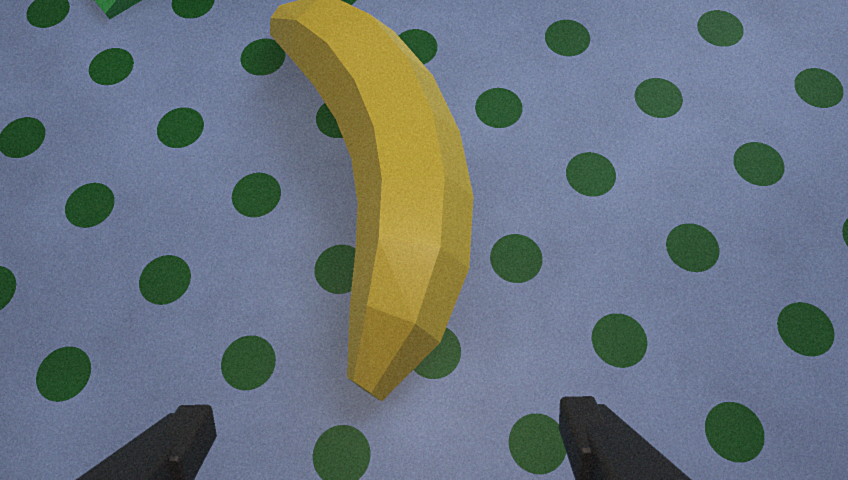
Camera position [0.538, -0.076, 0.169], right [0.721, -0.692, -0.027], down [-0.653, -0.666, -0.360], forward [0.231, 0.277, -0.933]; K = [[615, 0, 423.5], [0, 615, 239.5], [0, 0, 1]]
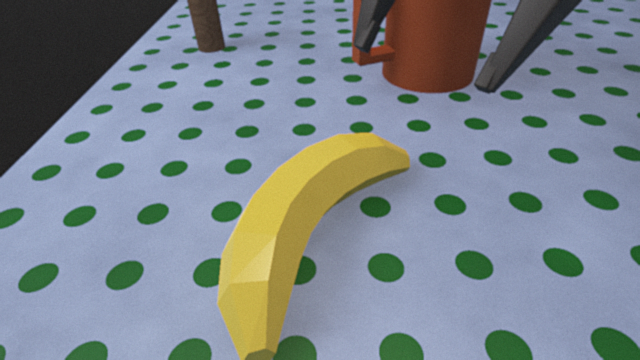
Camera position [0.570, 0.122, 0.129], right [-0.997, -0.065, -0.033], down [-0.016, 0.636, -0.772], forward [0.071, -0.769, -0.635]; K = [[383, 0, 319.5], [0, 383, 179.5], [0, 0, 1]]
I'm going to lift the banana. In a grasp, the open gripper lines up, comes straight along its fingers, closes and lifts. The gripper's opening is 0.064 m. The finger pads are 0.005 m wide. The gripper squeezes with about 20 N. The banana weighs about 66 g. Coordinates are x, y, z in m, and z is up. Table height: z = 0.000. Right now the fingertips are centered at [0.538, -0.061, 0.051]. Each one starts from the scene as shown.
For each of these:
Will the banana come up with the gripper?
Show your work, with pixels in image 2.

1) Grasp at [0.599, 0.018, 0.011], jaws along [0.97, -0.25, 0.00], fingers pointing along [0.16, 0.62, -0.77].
Open fingertips: [209, 223] and [352, 257]
Their height above the table: 0.011 m
Way in: clear.
The fingers overlap it by 0.024 m from their tips.
Width at the pads: 0.032 m
Once gripped, the pads press on it head-on.
Weight: about 66 g
Center of mass: [307, 204]
The pads can hold that.
Answer: Yes.

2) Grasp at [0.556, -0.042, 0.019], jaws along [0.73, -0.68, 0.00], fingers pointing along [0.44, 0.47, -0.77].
Open fingertips: [331, 120] and [430, 169]
Their height above the table: 0.019 m
Way in: clear.
The fingers overlap it by 0.004 m from their tips.
They meet a corner or a slope.
That's too steep for friction to hold.
Answer: No.

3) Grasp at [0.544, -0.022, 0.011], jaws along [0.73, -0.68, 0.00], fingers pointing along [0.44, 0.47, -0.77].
Open fingertips: [354, 153] and [463, 213]
Their height above the table: 0.011 m
Way in: a finger hits the banana at [363, 141].
Answer: No.
